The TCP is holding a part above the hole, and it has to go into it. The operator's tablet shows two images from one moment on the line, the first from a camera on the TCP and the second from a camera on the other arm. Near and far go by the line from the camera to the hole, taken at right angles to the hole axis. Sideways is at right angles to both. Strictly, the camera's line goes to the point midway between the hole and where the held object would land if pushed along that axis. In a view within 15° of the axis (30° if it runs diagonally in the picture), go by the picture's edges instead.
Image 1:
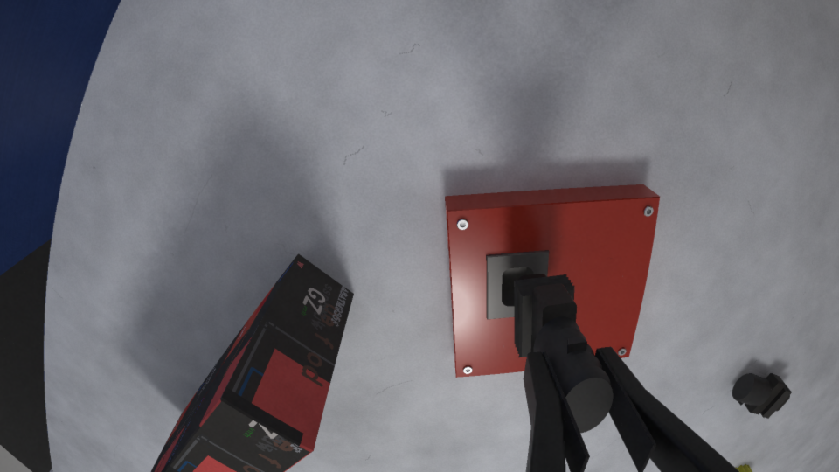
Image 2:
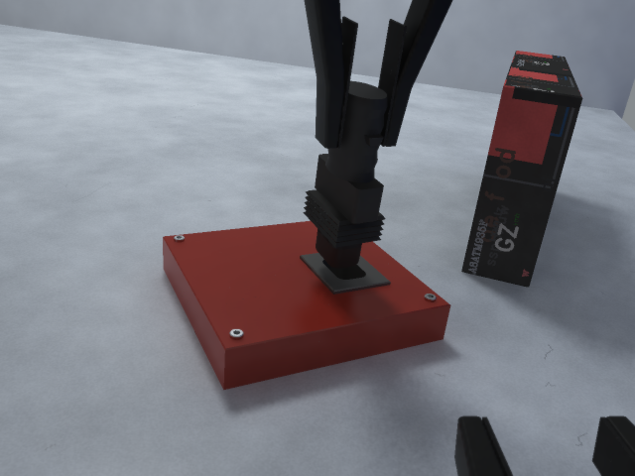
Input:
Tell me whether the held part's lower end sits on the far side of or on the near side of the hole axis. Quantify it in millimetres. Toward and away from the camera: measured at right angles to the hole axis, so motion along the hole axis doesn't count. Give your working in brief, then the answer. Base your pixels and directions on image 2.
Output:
Image 2: leading end at [336, 255], hole at [344, 267]
Image 1: leading end at [531, 293], hole at [517, 287]
Let g be the gap along the axis, d the offset away from image 2's camera, and s the offset to the right in image 2
s ≈ -3.5 mm
In image 2 it looks 4.2 mm out along the axis: 0.89 g + 0.46 d = 4.2
In image 1 it looks 4.3 mm across the axis (right is positive): -0.76 d - 0.65 s = 4.3
Solving: g = 6.1 mm, d = -2.7 mm
So: Near side, 2.7 mm
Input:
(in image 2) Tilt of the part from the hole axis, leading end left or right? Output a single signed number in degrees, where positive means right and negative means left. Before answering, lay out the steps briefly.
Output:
Leading end at [336, 255]
50 mm back along its center line: [356, 130]
If it were straight, that would be at [352, 126]
The difference has a component of 4.3 px right
At about 2.93 px/mm, that's 4.3 / 2.93 = 1.5 mm
Its rear end leans asin(1.5 / 50) = 2° that way, so its leading end points left
So: -2
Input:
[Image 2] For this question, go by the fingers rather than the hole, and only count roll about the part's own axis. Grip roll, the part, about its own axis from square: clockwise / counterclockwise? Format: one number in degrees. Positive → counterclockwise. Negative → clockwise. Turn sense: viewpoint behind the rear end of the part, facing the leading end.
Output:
+6
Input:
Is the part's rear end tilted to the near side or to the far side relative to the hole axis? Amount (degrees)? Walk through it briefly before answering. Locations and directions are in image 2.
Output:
If it were straight, the part would be seen about 64° from end-on
It's seen about 59° from end-on
Its rear end leans 64 - 59 = 5° to the near side, so its leading end points to the far side
So: Near side, 5°
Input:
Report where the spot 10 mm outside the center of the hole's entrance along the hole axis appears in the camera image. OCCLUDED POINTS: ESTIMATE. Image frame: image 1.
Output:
[522, 301]
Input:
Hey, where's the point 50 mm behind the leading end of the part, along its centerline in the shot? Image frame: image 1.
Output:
[571, 374]
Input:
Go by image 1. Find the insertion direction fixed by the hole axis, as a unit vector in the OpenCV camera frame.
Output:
[0.01, -0.41, 0.91]
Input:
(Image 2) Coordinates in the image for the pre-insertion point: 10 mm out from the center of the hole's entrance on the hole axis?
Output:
[347, 244]
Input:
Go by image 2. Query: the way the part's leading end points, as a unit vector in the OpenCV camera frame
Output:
[-0.12, 0.86, 0.50]
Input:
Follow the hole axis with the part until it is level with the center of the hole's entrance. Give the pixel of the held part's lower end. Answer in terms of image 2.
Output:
[334, 269]
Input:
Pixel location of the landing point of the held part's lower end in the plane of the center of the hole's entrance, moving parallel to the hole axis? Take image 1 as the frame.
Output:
[528, 285]
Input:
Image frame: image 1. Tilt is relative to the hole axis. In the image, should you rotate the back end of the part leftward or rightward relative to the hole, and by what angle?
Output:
Leftward, 3°
